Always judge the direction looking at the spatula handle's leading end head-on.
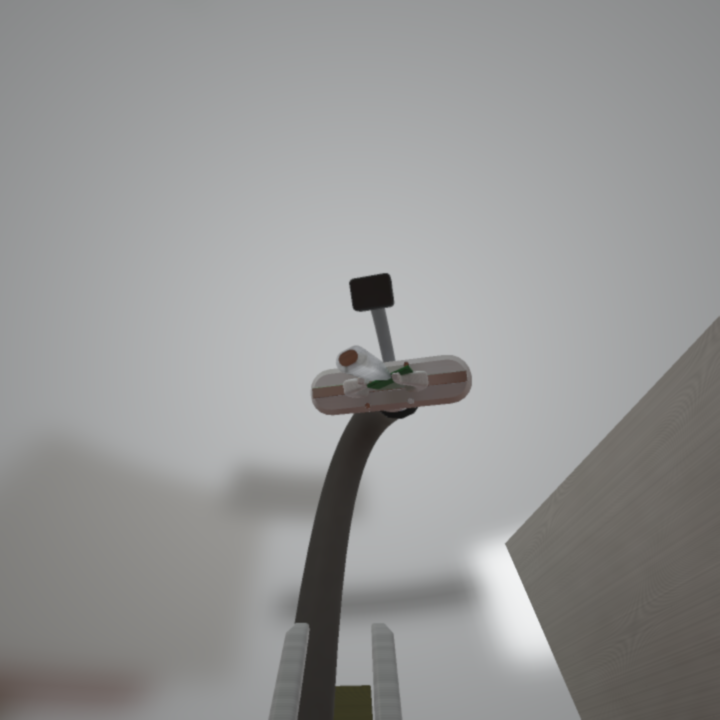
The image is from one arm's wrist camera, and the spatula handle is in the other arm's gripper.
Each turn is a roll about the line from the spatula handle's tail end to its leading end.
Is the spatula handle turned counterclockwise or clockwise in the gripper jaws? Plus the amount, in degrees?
Counterclockwise, 18°
